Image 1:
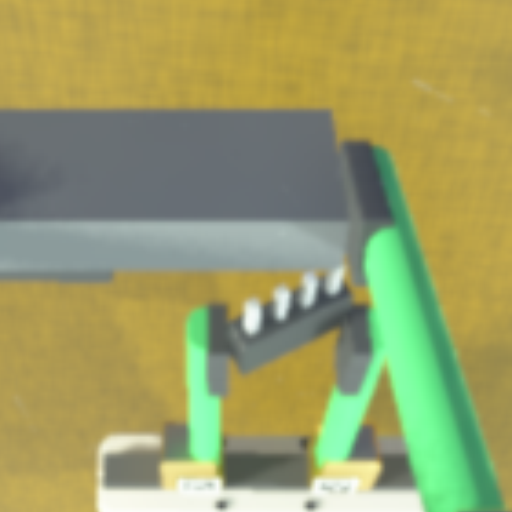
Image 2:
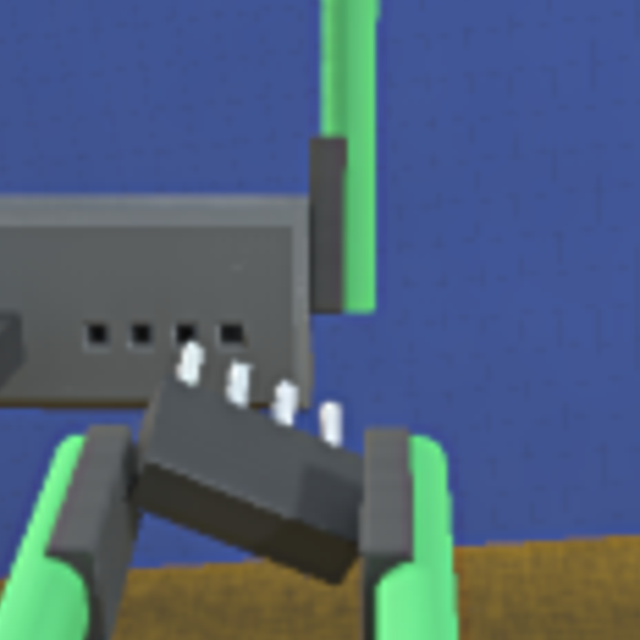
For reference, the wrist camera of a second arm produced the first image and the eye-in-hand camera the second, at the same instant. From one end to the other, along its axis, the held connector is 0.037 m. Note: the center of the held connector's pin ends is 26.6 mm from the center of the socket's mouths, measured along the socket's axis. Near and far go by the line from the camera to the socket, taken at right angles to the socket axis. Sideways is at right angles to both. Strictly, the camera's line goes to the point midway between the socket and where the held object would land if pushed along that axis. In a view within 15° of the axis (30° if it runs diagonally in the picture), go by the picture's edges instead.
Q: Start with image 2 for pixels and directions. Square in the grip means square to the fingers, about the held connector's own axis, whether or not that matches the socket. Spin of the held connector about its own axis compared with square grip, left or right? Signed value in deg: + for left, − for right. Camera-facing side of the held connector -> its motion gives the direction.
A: -27
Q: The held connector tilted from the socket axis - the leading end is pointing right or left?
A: Left
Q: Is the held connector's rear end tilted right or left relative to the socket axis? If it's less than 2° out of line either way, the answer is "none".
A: Right
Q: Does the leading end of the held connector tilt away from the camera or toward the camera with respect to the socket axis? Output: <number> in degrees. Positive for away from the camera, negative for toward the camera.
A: -15
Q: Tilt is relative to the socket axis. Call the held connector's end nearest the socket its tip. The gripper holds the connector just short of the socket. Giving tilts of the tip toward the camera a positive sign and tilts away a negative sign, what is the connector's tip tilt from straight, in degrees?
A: +15°
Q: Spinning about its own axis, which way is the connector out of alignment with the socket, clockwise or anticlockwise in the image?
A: It's out clockwise.
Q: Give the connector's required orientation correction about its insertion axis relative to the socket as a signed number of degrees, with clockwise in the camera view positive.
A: -27°
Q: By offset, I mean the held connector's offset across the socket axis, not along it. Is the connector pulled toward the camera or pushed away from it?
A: pulled
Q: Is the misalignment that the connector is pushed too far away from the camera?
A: No
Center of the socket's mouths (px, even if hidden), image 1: (217, 207)
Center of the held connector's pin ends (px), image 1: (296, 283)
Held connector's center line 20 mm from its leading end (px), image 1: (290, 314)
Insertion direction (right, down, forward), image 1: [-0.01, -0.72, -0.70]
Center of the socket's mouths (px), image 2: (163, 336)
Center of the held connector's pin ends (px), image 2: (262, 380)
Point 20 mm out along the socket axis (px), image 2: (145, 367)
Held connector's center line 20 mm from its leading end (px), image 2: (254, 454)
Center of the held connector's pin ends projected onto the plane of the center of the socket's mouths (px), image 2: (274, 337)
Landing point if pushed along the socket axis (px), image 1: (304, 206)
